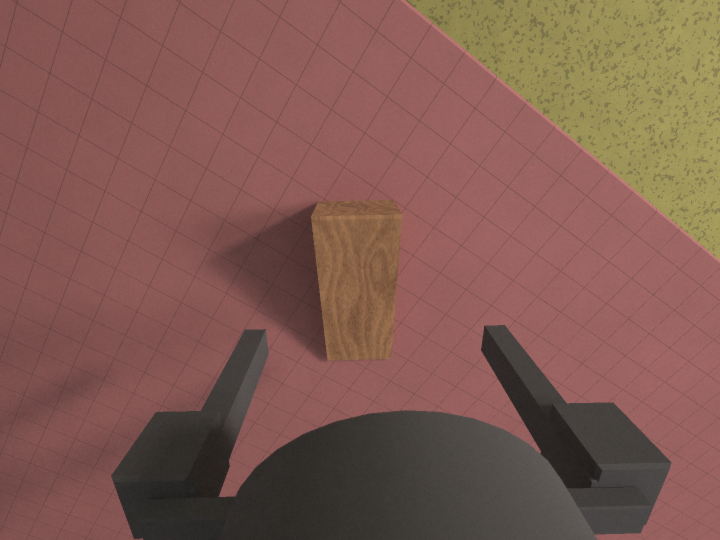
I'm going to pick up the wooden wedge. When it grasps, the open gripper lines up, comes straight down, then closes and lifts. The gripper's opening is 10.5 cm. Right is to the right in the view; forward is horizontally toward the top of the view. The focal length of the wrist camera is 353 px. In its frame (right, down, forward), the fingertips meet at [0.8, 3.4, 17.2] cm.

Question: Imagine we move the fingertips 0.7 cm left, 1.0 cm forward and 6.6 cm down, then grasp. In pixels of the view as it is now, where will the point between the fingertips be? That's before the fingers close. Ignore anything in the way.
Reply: [358, 271]

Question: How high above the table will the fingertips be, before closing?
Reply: 1.0 cm

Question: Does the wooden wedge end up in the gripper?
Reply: Yes
